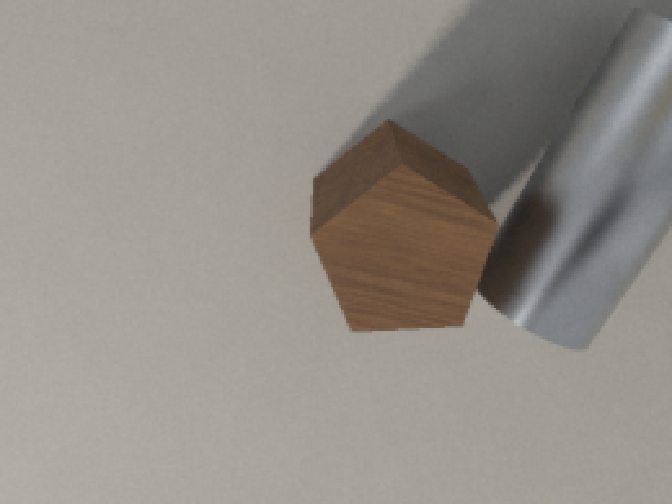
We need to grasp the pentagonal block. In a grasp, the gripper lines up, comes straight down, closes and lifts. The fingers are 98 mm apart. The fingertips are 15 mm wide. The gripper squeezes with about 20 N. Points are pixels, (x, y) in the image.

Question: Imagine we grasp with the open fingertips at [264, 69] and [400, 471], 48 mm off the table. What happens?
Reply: The fingers miss it, and close on air.
